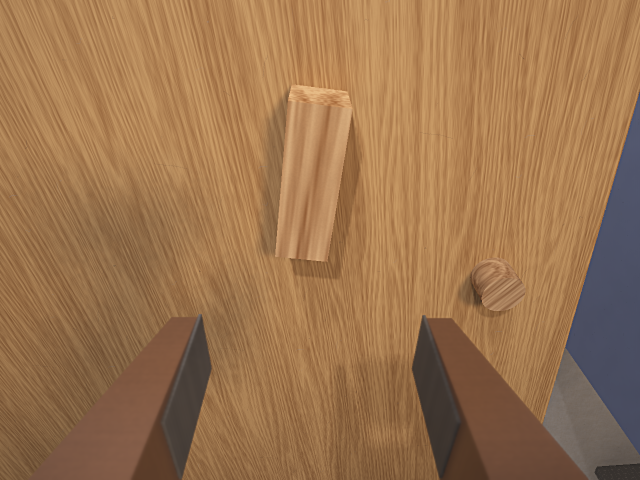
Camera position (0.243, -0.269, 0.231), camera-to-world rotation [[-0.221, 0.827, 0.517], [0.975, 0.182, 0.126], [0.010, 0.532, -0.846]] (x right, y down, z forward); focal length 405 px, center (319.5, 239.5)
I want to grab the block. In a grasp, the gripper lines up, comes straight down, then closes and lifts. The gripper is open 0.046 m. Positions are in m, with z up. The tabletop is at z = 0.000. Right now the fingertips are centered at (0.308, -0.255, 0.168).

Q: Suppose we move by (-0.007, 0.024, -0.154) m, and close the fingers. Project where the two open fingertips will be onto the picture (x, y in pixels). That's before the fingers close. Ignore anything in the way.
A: (318, 127) and (402, 128)

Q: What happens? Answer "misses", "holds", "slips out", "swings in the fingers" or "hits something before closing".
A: hits something before closing

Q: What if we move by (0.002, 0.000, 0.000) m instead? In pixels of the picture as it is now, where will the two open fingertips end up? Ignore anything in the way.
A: (206, 349) and (413, 349)

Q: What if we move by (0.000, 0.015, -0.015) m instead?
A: (279, 308) and (459, 309)

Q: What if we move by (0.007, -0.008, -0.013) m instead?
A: (184, 317) and (366, 318)
